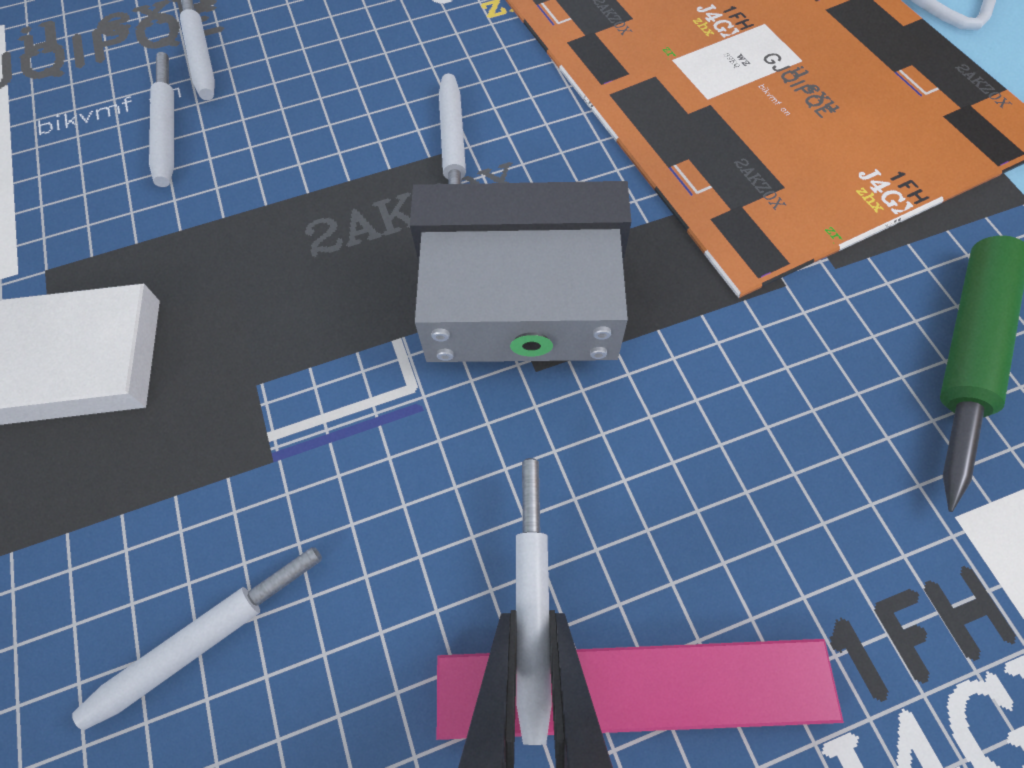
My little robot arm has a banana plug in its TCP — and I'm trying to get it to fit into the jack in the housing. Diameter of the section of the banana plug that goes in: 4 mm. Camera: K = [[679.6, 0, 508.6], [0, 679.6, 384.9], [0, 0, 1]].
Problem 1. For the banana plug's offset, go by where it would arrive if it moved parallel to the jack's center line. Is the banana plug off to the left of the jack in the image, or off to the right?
It's off to the left.
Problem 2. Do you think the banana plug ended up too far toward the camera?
No
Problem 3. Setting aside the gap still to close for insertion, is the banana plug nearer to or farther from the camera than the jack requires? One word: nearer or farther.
farther
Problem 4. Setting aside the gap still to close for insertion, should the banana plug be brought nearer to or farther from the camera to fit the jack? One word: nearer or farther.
nearer
